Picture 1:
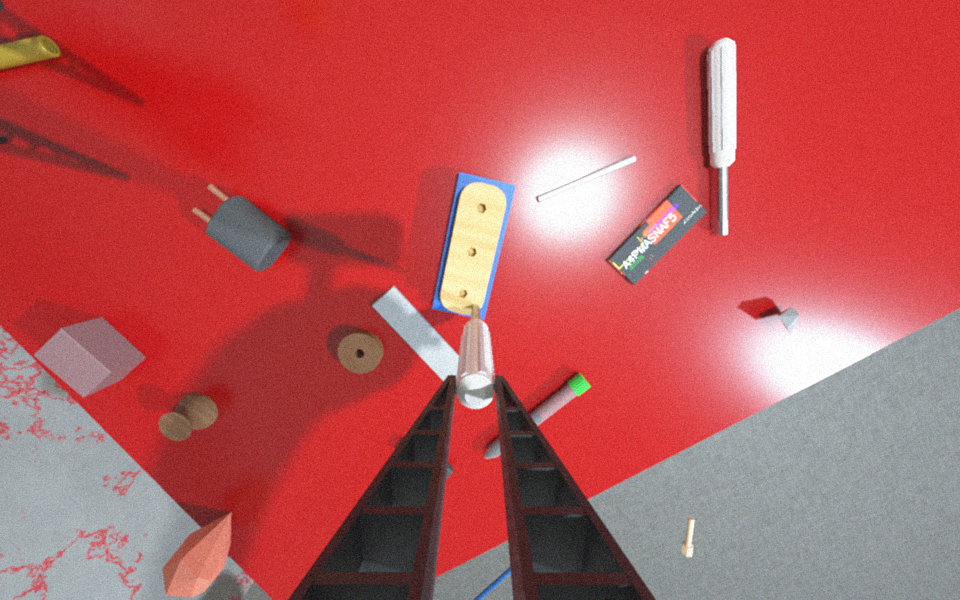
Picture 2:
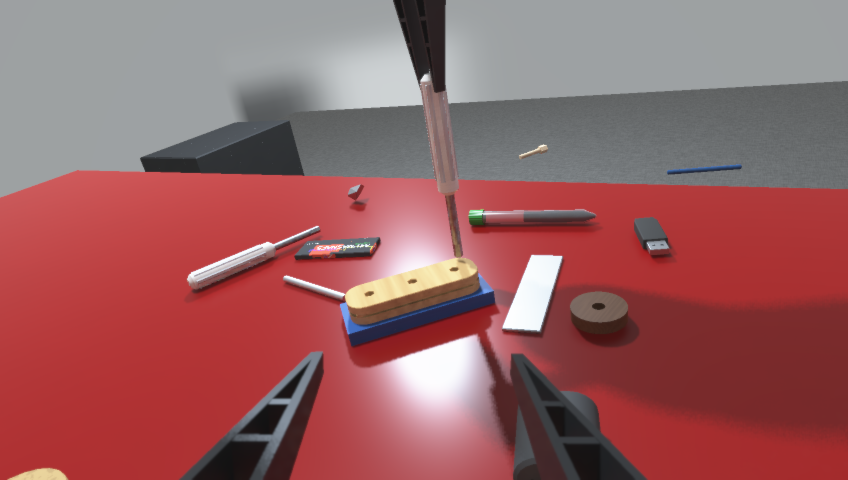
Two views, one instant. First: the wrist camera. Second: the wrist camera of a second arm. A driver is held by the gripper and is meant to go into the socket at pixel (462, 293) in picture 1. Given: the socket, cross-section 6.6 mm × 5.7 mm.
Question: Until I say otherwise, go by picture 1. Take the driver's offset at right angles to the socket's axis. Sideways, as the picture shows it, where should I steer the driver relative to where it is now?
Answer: Further left
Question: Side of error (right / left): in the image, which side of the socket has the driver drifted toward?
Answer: Right
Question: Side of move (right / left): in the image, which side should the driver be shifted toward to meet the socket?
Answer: Left
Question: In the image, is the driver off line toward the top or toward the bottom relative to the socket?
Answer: Toward the bottom
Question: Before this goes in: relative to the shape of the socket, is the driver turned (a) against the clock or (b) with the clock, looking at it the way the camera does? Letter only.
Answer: a
